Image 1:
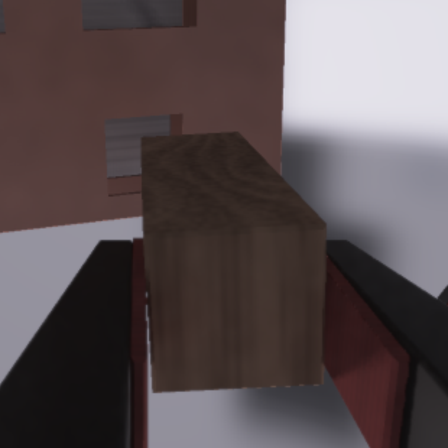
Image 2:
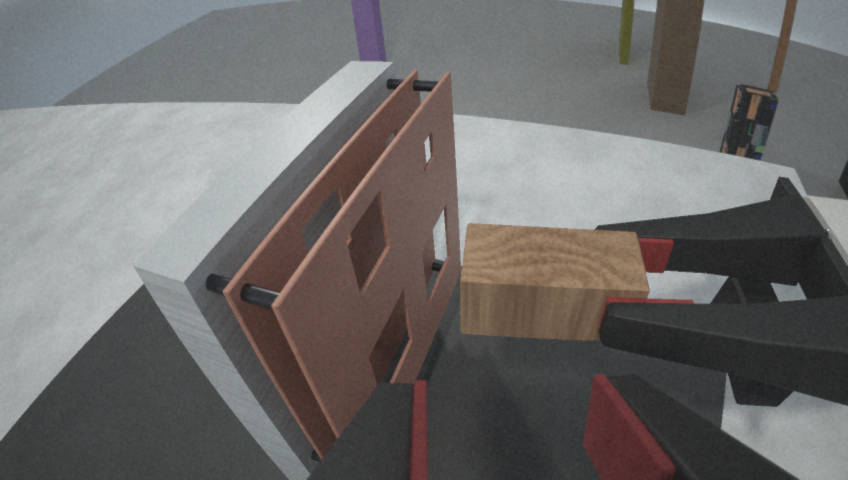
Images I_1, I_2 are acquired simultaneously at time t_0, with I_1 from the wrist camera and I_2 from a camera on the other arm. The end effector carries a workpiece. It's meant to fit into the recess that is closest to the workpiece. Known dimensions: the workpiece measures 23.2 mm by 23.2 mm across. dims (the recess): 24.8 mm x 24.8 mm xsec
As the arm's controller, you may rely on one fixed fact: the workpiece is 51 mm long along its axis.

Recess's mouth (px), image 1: (145, 155)
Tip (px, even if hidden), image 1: (190, 180)
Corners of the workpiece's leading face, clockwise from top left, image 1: (143, 138), (235, 133), (237, 220), (147, 225)
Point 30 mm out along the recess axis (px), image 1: (171, 190)
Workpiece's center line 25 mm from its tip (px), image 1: (206, 225)
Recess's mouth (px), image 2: (370, 243)
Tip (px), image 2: (463, 278)
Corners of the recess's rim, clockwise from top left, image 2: (380, 189), (390, 246), (361, 297), (346, 239)
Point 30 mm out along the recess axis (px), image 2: (461, 259)
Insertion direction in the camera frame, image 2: [-0.94, -0.16, 0.30]
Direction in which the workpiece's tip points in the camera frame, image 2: [-0.99, -0.05, 0.15]
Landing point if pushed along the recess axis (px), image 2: (366, 259)
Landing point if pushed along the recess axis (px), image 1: (159, 144)
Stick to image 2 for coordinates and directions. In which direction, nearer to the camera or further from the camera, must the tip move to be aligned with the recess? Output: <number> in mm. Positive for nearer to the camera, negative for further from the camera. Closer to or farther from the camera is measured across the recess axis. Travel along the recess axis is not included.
-1.0
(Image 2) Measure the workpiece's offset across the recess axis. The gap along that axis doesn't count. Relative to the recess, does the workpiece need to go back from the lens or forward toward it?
Back from the lens, 1.0 mm.
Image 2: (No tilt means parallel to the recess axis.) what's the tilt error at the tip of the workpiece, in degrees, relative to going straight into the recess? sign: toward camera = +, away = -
+9°
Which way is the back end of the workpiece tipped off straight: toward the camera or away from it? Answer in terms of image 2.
The back end is tipped away from the camera.
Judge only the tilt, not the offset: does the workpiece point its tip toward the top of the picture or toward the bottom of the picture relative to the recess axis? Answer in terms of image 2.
Down
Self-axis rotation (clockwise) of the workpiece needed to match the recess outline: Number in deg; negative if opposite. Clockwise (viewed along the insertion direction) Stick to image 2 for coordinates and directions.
1
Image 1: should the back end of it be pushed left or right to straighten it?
right
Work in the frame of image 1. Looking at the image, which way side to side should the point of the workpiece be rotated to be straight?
Left
